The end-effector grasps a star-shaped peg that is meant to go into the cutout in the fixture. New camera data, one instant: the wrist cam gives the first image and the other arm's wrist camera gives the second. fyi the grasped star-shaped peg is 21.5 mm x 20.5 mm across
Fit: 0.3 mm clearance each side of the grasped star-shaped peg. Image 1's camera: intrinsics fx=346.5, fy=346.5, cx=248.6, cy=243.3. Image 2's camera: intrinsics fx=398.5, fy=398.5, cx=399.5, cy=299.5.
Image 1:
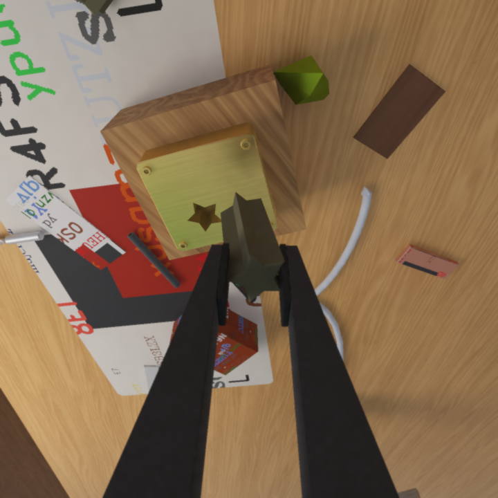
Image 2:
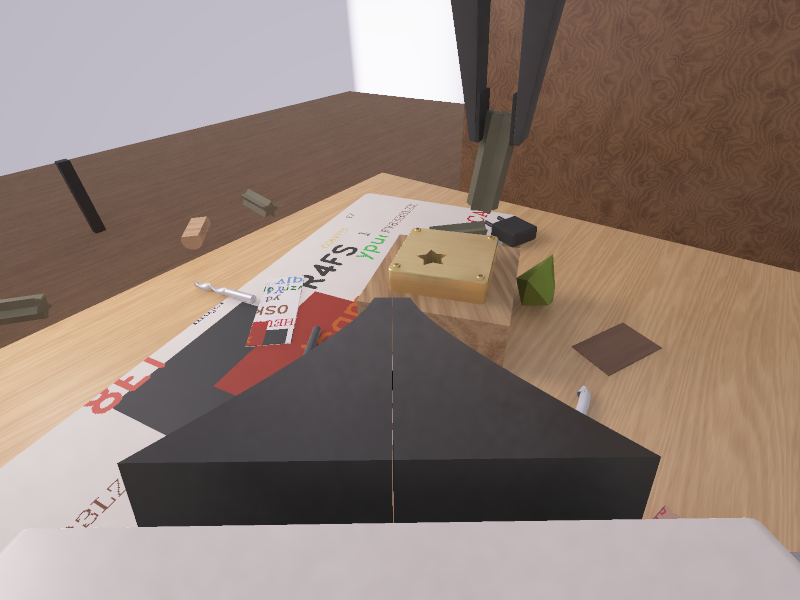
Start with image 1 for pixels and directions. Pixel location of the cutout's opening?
x=204, y=216
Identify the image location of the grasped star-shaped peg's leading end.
x=242, y=210
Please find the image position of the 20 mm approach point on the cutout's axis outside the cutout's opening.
x=201, y=235
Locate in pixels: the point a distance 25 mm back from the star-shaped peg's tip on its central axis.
x=248, y=234
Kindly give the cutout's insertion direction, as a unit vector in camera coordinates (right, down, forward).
[-0.01, -0.61, 0.80]
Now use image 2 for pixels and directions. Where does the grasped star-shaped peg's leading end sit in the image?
x=481, y=208
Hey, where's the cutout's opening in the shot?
x=432, y=257
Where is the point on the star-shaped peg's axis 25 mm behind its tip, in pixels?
x=490, y=171
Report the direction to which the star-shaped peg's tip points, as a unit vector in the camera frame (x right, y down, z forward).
[-0.12, 0.83, 0.55]
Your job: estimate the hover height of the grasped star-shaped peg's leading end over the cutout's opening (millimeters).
33.2
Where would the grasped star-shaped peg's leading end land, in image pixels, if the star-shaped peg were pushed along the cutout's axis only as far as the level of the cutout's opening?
x=477, y=250
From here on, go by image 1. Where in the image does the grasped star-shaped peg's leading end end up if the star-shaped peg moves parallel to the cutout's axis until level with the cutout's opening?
x=242, y=180
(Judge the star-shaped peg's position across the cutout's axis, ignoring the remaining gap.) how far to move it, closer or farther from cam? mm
farther, 27.3 mm
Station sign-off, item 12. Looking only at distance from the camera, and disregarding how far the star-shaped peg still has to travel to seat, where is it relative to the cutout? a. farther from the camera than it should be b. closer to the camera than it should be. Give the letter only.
b
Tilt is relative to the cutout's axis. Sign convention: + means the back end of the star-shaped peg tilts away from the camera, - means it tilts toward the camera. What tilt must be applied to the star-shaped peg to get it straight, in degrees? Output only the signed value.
+8
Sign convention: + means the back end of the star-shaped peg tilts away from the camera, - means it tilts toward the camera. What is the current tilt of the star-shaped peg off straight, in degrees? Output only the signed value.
-8
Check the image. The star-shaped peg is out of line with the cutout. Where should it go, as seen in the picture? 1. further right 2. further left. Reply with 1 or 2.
2
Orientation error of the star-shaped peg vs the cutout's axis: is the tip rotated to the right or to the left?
Left
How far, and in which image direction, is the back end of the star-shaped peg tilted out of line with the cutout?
5° to the right
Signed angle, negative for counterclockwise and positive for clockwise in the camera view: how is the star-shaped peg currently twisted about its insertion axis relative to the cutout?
15°
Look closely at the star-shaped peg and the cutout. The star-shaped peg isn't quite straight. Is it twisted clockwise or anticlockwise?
clockwise
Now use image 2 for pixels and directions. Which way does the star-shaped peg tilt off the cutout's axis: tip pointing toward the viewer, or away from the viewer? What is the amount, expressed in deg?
5 degrees toward
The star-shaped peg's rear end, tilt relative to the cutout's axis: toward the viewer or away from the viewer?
Away
